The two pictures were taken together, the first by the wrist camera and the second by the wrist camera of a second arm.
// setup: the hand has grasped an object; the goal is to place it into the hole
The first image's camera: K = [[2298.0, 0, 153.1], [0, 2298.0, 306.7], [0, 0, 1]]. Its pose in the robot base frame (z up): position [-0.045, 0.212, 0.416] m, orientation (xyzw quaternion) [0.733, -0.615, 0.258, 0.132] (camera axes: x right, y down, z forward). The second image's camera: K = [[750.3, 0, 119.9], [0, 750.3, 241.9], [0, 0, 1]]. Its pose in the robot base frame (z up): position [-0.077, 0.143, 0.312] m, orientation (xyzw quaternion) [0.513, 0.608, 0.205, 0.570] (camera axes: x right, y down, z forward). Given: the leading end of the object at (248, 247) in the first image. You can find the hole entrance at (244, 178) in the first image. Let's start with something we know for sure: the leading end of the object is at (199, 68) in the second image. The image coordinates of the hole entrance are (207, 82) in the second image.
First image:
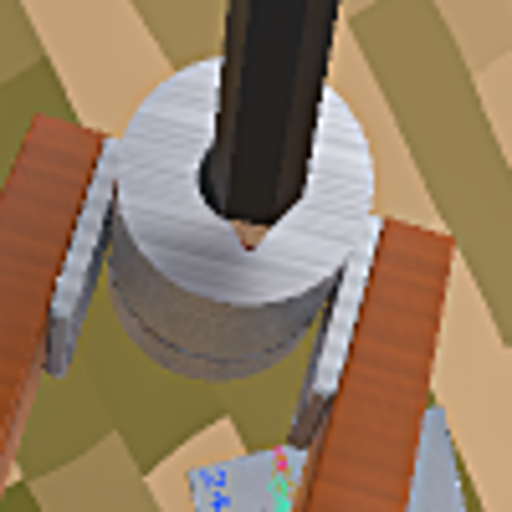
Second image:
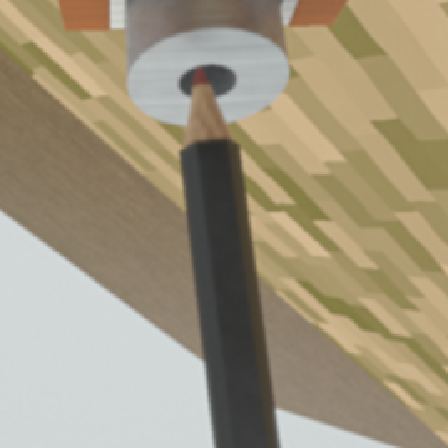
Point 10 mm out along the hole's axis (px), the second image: (212, 146)
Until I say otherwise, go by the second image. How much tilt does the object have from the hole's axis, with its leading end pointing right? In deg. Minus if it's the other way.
-3
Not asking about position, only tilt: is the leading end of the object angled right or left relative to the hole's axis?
Left
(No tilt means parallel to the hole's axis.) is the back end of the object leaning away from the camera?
yes
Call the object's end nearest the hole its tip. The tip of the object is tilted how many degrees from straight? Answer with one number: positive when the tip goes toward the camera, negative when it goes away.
+13°
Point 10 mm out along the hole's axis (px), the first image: (254, 146)
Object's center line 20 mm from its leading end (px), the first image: (265, 125)
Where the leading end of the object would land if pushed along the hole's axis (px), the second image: (197, 53)
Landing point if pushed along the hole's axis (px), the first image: (246, 253)
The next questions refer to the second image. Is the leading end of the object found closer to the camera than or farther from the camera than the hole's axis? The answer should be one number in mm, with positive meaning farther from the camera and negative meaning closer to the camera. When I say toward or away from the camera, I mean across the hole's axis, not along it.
-6.3
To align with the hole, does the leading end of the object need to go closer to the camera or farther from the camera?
Farther
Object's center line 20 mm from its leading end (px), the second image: (218, 224)
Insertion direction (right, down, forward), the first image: [-0.04, 0.20, 0.98]
